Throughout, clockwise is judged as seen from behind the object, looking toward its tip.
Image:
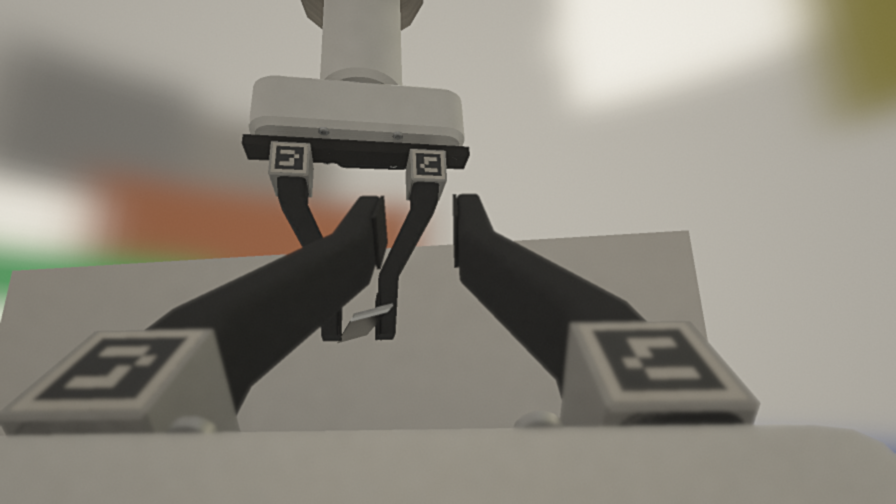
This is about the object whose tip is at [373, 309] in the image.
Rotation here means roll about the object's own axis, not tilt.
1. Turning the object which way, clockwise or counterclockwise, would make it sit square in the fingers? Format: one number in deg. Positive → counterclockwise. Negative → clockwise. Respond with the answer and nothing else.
16
